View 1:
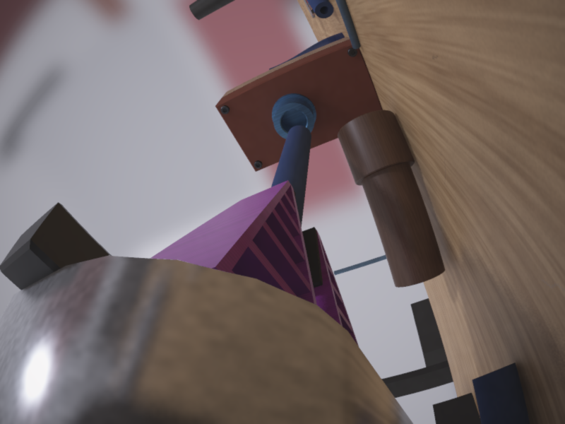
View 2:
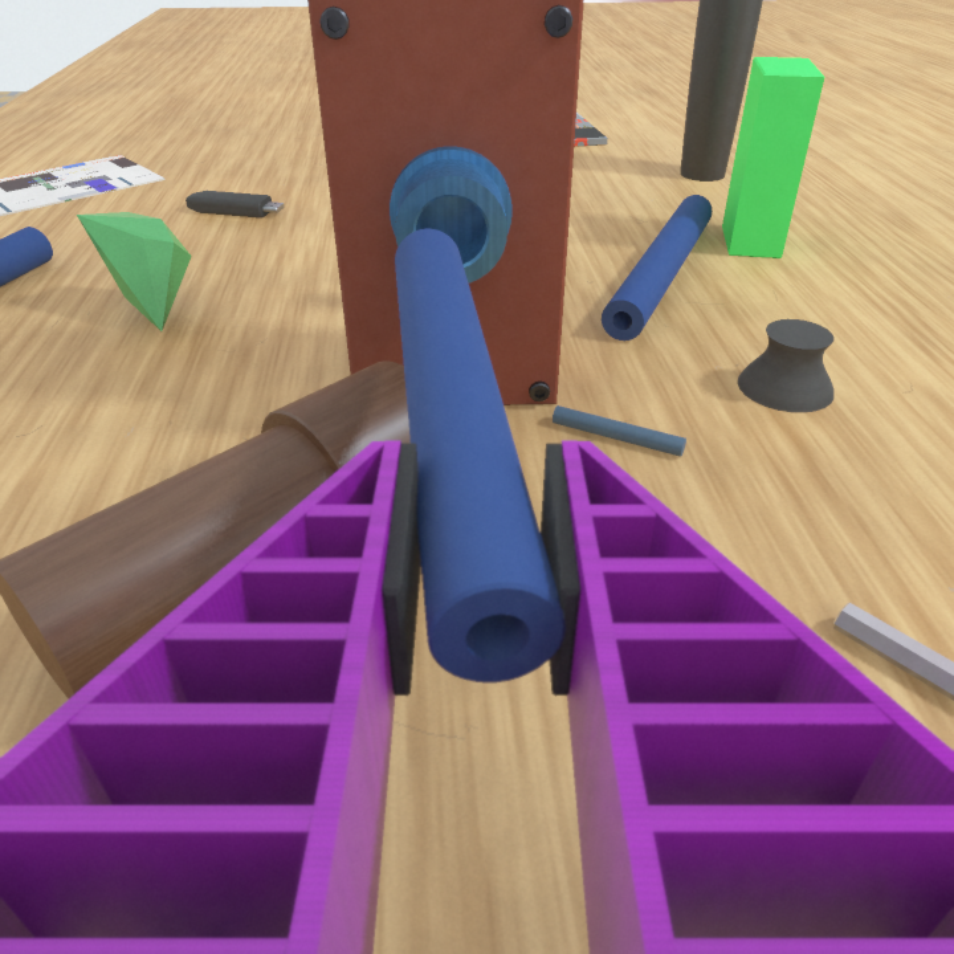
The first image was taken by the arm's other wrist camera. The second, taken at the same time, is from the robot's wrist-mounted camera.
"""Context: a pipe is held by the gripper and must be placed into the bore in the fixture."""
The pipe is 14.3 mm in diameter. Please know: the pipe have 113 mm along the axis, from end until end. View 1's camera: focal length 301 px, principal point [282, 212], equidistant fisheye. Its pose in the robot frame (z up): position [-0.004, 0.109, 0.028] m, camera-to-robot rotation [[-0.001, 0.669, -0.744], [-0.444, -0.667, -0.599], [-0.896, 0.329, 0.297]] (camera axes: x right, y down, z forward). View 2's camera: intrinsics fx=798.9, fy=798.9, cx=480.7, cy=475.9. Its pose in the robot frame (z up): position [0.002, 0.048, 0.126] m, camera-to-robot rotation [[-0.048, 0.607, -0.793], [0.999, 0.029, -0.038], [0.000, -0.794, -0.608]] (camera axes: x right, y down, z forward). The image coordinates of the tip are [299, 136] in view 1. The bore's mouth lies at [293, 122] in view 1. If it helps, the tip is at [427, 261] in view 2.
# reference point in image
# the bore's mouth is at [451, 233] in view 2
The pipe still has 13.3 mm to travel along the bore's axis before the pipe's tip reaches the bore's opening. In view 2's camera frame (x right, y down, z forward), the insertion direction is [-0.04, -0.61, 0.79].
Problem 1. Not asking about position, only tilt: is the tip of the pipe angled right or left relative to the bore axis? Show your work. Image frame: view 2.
Tip at [427, 261]
50 mm back along its center line: [446, 362]
If it were straight, that would be at [423, 378]
The difference has a component of 23.4 px right
At about 5.96 px/mm, that's 23.4 / 5.96 = 3.9 mm
Its rear end leans asin(3.9 / 50) = 4° that way, so its tip points left
So: Left

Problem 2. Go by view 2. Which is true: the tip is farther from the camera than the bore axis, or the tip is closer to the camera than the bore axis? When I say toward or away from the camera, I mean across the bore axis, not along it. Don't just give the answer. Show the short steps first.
View 2: tip at [427, 261], bore at [451, 233]
View 1: tip at [299, 136], bore at [293, 122]
Let g be the gap along the axis, d the offset away from view 2's camera, and s the offset to the right in view 2
s ≈ -5.2 mm
In view 2 it looks 5.9 mm out along the axis: 0.35 g + 0.94 d + 0.04 s = 5.9
In view 1 it looks 8.5 mm out along the axis: 0.35 g - 0.37 d - 0.86 s = 8.5
Solving: g = 13.2 mm, d = 1.6 mm
So: Farther

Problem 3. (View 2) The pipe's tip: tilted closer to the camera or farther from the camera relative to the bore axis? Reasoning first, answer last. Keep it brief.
Tip at [427, 261]
50 mm back along its center line: [446, 362]
If it were straight, that would be at [423, 378]
The difference has a component of 15.0 px closer to the camera
At about 5.2 px/mm, that's 15.0 / 5.2 = 2.9 mm
Its rear end leans asin(2.9 / 50) = 3° that way, so its tip points farther from the camera
So: Farther
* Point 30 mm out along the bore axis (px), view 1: [293, 141]
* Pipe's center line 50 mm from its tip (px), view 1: [291, 174]
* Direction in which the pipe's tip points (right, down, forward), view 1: [0.12, -0.57, 0.82]
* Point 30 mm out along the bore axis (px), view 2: [452, 287]
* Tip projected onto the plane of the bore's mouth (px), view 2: [428, 238]
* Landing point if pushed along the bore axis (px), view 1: [299, 128]
